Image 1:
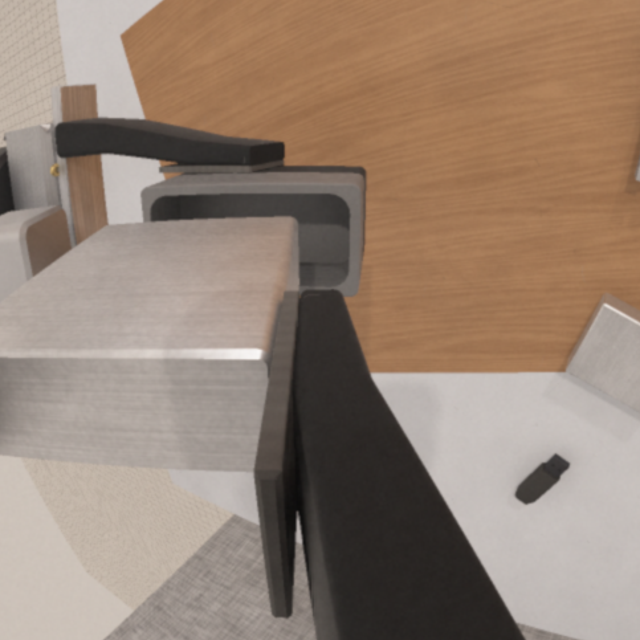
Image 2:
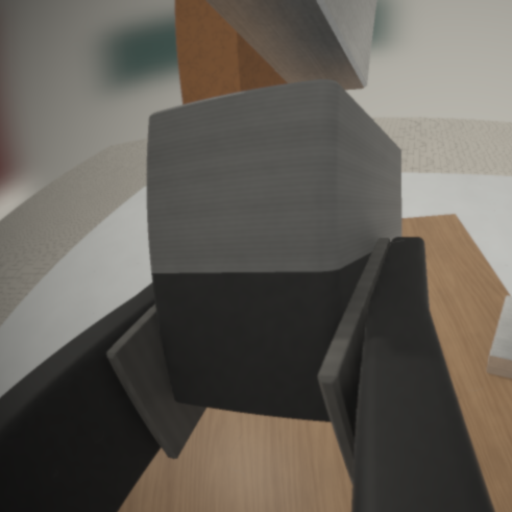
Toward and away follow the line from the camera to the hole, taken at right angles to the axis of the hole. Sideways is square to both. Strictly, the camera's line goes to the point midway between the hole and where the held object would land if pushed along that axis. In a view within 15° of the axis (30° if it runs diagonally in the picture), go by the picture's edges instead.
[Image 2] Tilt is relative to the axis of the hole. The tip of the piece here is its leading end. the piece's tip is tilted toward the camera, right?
yes
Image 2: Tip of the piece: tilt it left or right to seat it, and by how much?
Right by 4°
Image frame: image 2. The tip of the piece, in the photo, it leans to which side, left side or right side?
left
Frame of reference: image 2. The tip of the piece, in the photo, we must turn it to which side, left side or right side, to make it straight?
right
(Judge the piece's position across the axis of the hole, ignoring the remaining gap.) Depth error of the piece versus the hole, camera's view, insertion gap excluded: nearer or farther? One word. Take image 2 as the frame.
nearer
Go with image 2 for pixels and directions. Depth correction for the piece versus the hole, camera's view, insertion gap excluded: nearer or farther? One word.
farther
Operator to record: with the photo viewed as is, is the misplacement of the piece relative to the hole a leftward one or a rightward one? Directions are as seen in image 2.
Leftward
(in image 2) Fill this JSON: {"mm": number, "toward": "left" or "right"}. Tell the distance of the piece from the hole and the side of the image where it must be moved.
{"mm": 3.0, "toward": "right"}
